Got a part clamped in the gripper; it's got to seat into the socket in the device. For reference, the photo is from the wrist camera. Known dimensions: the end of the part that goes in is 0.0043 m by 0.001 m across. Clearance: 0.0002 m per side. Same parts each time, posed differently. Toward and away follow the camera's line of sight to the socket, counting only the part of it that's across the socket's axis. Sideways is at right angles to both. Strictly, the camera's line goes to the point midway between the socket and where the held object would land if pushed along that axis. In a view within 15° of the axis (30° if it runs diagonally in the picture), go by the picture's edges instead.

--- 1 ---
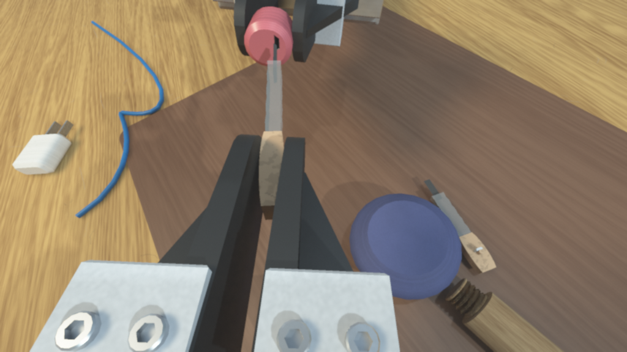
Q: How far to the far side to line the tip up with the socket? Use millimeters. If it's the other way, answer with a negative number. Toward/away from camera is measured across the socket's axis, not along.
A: 0
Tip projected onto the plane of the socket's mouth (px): (277, 43)
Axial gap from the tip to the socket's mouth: 5 mm

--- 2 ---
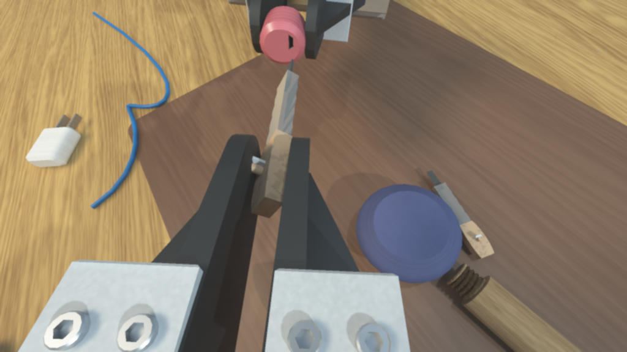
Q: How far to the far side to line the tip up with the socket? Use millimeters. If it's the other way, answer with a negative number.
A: -3
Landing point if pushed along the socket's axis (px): (292, 50)
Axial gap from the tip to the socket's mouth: 10 mm

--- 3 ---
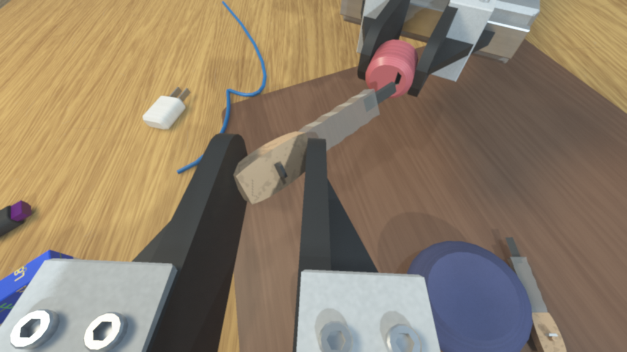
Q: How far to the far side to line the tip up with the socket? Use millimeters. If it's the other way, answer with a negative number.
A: 2
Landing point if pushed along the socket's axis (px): (399, 74)
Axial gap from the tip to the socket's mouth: 9 mm

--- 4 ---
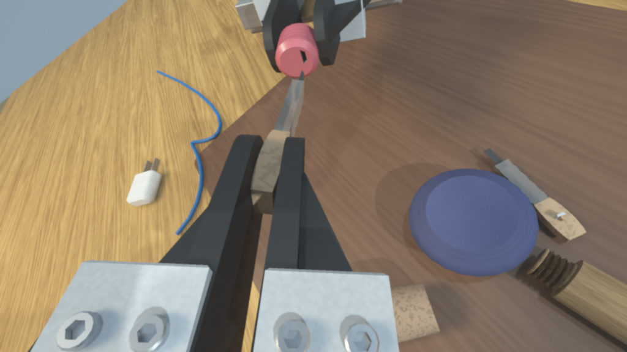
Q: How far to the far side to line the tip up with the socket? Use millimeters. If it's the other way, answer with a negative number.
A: -3
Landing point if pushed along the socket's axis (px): (304, 62)
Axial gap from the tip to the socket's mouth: 10 mm

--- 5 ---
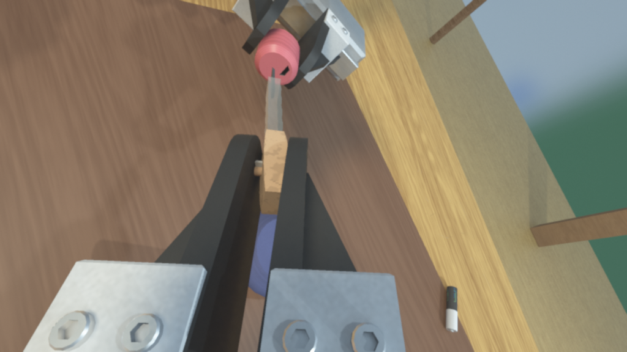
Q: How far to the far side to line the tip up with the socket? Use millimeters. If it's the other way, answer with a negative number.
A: 2
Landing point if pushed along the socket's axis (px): (275, 62)
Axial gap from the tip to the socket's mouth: 7 mm

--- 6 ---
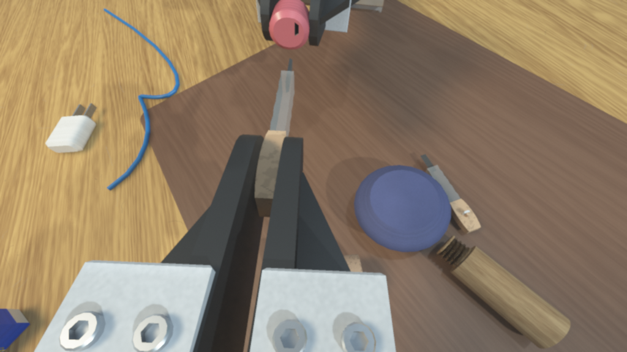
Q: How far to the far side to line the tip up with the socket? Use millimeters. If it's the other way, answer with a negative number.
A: 0
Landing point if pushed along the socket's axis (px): (296, 29)
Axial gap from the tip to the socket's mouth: 28 mm

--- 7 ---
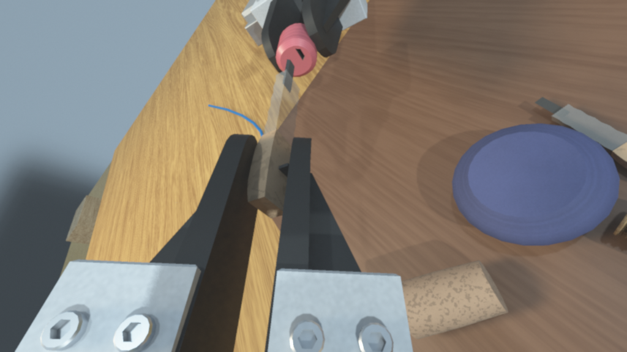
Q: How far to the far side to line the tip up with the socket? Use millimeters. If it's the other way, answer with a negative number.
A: 3
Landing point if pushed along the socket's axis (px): (294, 44)
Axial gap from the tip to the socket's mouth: 15 mm

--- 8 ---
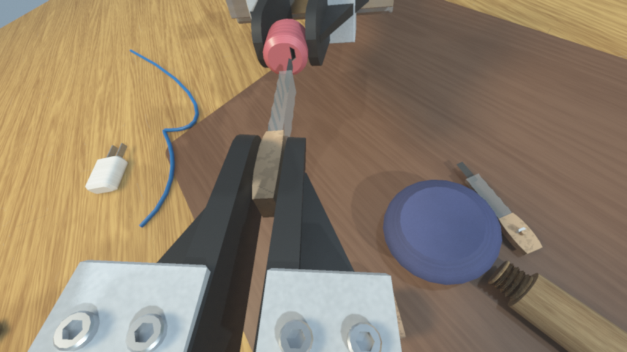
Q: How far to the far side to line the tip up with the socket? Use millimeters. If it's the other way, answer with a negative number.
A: 0
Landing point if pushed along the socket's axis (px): (292, 53)
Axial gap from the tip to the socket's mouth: 7 mm
